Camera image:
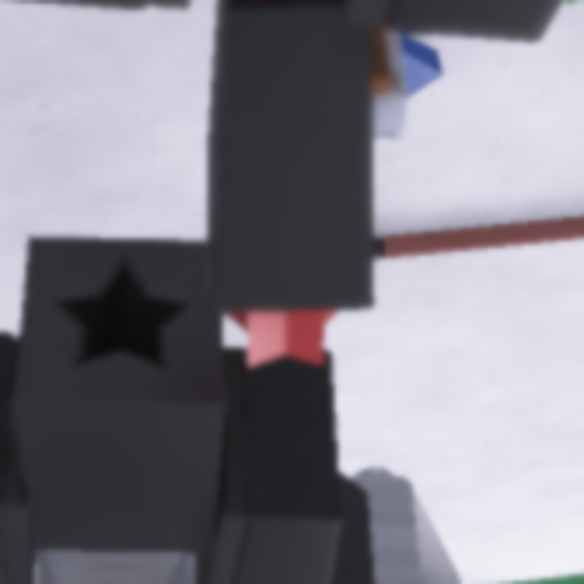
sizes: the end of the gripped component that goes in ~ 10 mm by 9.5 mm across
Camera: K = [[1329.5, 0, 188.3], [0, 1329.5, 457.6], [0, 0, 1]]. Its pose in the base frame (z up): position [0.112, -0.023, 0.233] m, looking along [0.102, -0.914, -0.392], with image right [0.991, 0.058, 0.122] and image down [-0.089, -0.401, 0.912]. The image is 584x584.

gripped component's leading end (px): (283, 329)
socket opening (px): (122, 316)
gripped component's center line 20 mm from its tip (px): (288, 145)
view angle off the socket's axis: 37 degrees
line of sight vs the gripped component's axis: 42 degrees
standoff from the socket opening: 3.6 mm
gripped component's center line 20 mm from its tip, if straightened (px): (307, 162)

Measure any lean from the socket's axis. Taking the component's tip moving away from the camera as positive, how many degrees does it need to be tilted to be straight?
5°

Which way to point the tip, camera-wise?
Away from the camera.

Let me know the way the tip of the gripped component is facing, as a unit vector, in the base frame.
[0.07, -0.97, 0.22]

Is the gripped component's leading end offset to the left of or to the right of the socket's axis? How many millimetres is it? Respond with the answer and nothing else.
14.0 mm right

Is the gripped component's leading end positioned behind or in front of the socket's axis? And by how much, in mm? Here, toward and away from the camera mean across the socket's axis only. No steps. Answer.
3.1 mm in front

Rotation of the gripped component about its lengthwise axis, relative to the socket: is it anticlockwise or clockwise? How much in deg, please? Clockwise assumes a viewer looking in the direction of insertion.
0 degrees

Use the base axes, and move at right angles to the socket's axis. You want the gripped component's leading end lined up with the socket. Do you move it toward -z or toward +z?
-z

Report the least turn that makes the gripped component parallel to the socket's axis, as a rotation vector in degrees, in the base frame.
[5, 0, -3]

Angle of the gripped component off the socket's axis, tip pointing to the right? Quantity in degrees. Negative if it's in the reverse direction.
4

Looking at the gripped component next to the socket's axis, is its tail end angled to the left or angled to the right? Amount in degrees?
4 degrees left

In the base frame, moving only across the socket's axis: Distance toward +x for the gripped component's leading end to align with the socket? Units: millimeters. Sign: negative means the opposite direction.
-13.2
